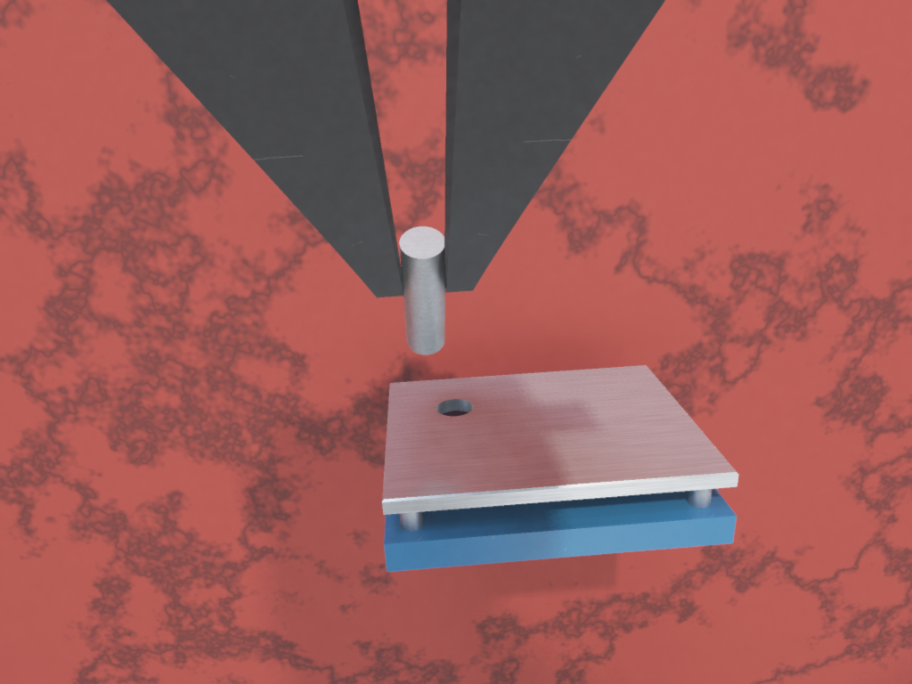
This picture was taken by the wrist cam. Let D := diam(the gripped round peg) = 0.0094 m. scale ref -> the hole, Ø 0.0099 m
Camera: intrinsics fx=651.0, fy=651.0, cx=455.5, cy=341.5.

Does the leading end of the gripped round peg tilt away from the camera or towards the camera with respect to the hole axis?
Away
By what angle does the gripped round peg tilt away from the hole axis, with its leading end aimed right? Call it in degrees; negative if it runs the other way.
-2
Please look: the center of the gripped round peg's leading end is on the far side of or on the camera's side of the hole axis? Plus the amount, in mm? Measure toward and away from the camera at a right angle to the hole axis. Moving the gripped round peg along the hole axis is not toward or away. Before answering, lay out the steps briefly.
Leading end at [425, 339], hole at [454, 407]
Gap along the axis ≈ 22.3 mm
Pushed straight in, it lands at [431, 419]
Its miss has a component of 10.7 px towards the camera
Scale that way ≈ 1.79 px/mm
Offset = 10.7 / 1.79 = 6.0 mm
Answer: 6.0 mm to the camera's side
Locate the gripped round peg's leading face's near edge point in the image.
[426, 354]
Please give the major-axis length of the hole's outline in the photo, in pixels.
37
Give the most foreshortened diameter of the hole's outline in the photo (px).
17
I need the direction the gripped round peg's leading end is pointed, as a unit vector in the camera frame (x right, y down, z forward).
[-0.02, 0.60, 0.80]
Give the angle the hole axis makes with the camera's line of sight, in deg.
63
